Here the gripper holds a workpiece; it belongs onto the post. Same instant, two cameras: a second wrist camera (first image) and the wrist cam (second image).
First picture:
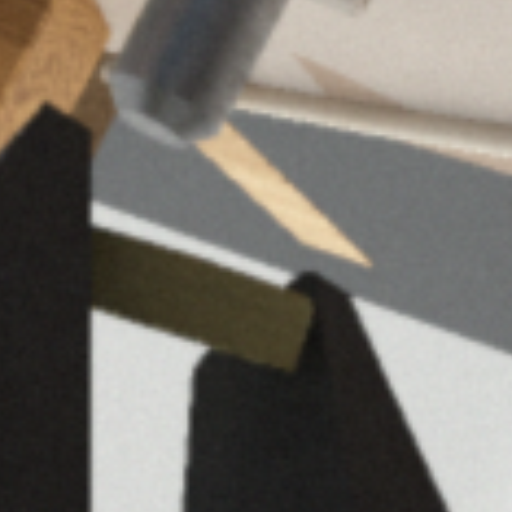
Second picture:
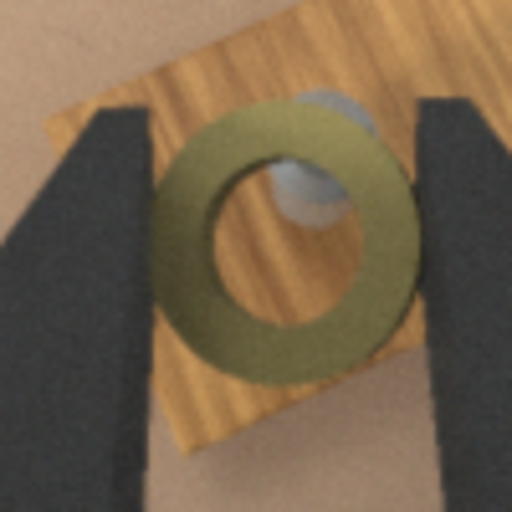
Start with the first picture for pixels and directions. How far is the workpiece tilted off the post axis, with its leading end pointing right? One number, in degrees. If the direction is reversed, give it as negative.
-10
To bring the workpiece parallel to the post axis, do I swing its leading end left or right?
right
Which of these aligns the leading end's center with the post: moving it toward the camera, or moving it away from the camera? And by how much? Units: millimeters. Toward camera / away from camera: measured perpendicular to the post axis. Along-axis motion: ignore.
away, 6.6 mm
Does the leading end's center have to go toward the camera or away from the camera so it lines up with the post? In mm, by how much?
away, 6.6 mm
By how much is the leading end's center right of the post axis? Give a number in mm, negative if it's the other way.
5.9
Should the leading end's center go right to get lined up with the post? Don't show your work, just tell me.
no
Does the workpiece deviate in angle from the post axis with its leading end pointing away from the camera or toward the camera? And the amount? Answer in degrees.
toward, 4°
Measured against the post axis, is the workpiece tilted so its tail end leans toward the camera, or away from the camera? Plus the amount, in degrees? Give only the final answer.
away, 4°
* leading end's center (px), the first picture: (173, 258)
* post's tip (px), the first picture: (151, 128)
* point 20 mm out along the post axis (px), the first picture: (29, 361)
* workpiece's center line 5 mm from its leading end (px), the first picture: (152, 325)
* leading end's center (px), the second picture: (293, 242)
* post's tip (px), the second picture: (323, 144)
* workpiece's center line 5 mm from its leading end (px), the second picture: (281, 240)
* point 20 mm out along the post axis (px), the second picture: (328, 119)
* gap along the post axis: 9.0 mm
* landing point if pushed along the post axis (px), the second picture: (292, 246)
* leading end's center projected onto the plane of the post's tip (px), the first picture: (230, 148)
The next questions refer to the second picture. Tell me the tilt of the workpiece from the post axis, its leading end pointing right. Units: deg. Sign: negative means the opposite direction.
11
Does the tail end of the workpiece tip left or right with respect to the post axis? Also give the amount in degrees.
left, 11°
